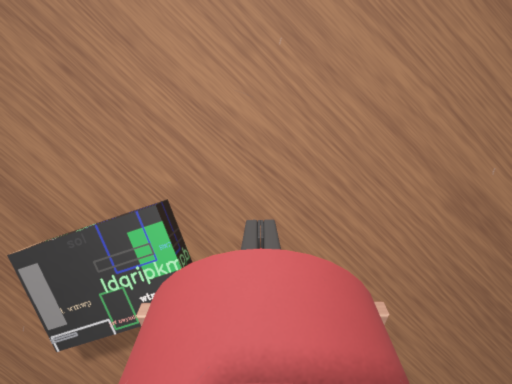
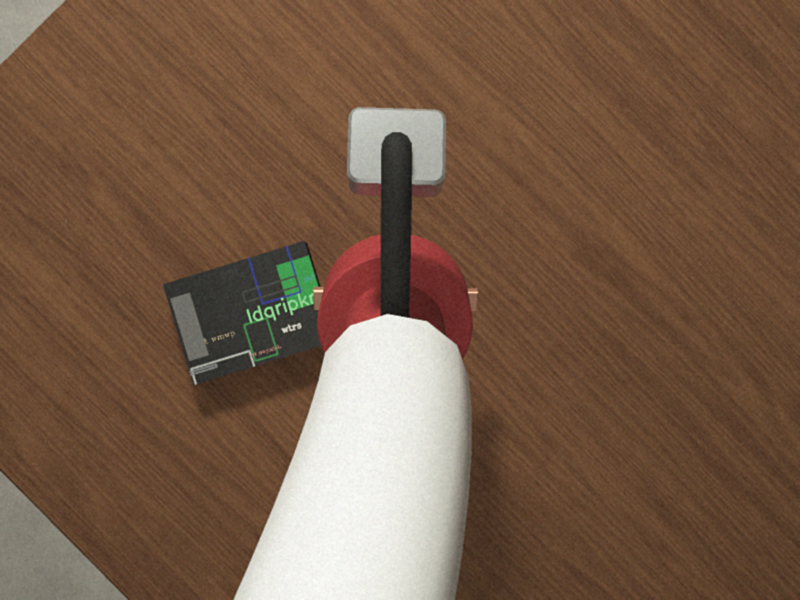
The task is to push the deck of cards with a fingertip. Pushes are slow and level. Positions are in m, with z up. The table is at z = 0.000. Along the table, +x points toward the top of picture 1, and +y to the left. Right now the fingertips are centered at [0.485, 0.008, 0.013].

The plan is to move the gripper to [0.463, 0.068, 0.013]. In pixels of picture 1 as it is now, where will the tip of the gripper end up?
[161, 261]

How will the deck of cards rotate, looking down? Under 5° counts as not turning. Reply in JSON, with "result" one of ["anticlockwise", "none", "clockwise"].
{"result": "none"}

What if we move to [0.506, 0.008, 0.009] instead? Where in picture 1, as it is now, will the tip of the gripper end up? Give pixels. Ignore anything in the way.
[260, 190]

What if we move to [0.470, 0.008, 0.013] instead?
[260, 250]

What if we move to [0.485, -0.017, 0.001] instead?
[300, 221]

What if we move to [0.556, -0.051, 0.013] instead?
[370, 100]
